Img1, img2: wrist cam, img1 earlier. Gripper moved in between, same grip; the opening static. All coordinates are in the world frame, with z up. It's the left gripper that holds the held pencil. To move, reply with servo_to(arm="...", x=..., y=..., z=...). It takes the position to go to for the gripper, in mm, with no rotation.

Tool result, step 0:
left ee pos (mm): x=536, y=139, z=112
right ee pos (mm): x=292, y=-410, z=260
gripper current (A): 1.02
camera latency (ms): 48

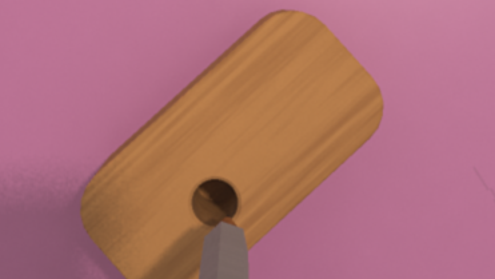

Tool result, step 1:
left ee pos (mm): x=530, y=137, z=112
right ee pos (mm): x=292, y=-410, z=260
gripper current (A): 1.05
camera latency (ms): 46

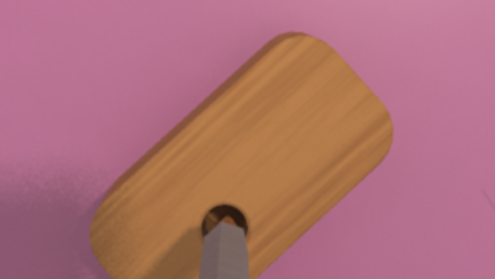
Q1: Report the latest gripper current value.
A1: 1.05 A
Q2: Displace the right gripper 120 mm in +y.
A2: servo_to(arm="right", x=292, y=-290, z=260)
